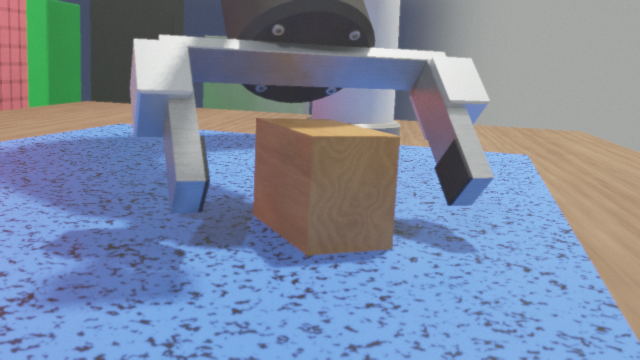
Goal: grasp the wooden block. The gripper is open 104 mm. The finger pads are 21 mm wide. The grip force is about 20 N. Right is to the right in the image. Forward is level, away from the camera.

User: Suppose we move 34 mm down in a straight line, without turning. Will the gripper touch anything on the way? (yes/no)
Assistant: yes
